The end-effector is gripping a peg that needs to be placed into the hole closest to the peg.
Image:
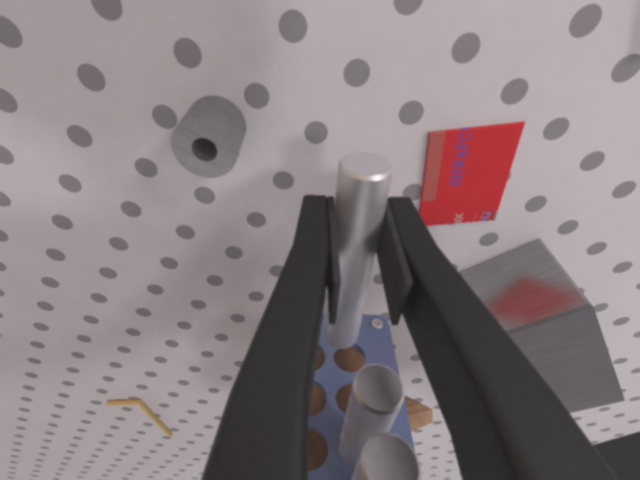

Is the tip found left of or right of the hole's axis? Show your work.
Tip at (340, 333), hole at (349, 356)
Gap along the axis ≈ 18.8 mm
Pushed straight in, it lands at (336, 360)
Its miss has a component of 12.2 px left
Scale that way ≈ 2.54 px/mm
Offset = 12.2 / 2.54 = 4.8 mm
Answer: Left

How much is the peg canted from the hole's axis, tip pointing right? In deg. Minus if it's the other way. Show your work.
Tip at (340, 333)
50 mm back along its center line: (356, 226)
If it were straight, that would be at (356, 226)
The difference has a component of 0.0 px left
At about 3.84 px/mm, that's 0.0 / 3.84 = 0.0 mm
Its back end leans asin(0.0 / 50) = 0° that way
Answer: 0

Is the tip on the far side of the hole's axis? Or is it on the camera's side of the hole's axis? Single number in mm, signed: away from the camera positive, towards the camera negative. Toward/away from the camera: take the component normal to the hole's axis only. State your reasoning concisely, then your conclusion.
Tip at (340, 333), hole at (349, 356)
Gap along the axis ≈ 18.8 mm
Pushed straight in, it lands at (336, 360)
Its miss has a component of 6.6 px towards the camera
Scale that way ≈ 2.31 px/mm
Offset = 6.6 / 2.31 = 2.9 mm
Answer: -2.9

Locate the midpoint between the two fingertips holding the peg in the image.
(354, 218)

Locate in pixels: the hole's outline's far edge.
(351, 342)

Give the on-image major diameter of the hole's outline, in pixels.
33 px

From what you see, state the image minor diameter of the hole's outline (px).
29 px

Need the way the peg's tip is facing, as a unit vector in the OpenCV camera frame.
[-0.03, 0.76, 0.65]

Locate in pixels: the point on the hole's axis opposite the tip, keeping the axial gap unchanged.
(354, 330)
